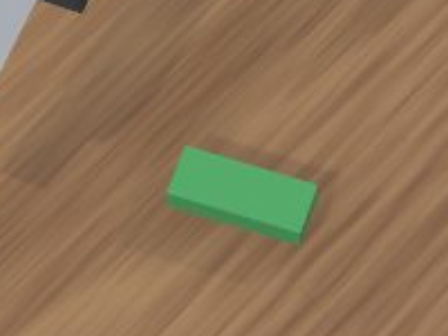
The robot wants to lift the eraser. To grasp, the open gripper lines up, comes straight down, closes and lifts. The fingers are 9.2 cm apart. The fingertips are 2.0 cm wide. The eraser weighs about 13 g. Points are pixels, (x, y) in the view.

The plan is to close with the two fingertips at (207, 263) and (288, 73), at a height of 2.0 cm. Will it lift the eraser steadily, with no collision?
No.
